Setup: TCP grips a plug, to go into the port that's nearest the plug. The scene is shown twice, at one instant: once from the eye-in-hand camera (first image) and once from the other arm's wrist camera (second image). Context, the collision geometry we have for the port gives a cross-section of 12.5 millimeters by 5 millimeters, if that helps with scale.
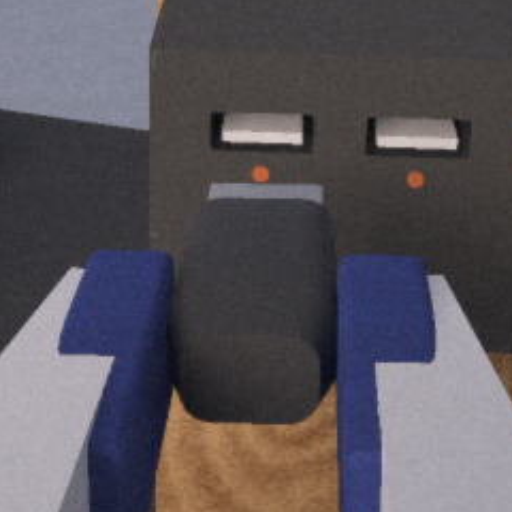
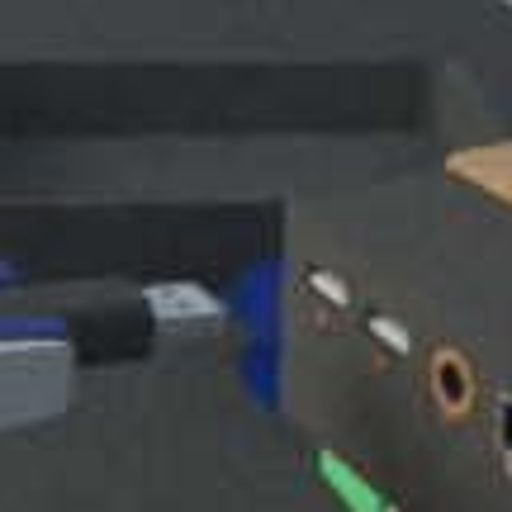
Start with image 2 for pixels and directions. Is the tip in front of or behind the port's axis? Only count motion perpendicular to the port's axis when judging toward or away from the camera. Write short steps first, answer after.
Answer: Image 2: tip at [208, 310], port at [324, 286]
Image 1: tip at [267, 203], port at [262, 132]
Let g be the gap along the axis, d the offset away from image 2's camera, and s the offset downward in image 2
s ≈ 0.1 mm
In image 2 it looks 18.5 mm out along the axis: 0.88 g + 0.47 d = 18.5
In image 1 it looks 0.9 mm across the axis (right is positive): -0.88 d + 0.48 s = 0.9
Solving: g = 21.5 mm, d = -1.0 mm
Final answer: in front

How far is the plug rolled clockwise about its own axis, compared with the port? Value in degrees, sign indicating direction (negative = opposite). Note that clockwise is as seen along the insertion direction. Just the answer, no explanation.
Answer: -2

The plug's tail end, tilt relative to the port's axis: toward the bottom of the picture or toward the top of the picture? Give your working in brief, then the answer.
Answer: Tip at [208, 310]
20 mm back along its center line: [89, 323]
If it were straight, that would be at [90, 333]
The difference has a component of 10.6 px toward the top of the picture
At about 6.67 px/mm, that's 10.6 / 6.67 = 1.6 mm
Its tail end leans asin(1.6 / 20) = 5° that way, so its tip points toward the bottom of the picture
Final answer: up

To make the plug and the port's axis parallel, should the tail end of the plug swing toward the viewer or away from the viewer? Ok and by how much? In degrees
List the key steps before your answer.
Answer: Tip at [208, 310]
20 mm back along its center line: [89, 323]
If it were straight, that would be at [90, 333]
The difference has a component of 0.8 px toward the viewer
At about 2.25 px/mm, that's 0.8 / 2.25 = 0.4 mm
Its tail end leans asin(0.4 / 20) = 1° that way, so its tip points away from the viewer
Final answer: 1 deg away
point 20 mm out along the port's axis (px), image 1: [258, 200]
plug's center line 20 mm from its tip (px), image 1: [259, 274]
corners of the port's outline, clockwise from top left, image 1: [210, 111], [315, 115], [313, 153], [210, 150]
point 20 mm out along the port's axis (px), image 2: [214, 308]
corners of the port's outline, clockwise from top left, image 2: [305, 257], [344, 286], [342, 315], [304, 285]
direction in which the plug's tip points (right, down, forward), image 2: [0.88, -0.16, 0.45]
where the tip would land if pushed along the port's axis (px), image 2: [327, 286]
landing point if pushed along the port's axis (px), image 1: [269, 130]
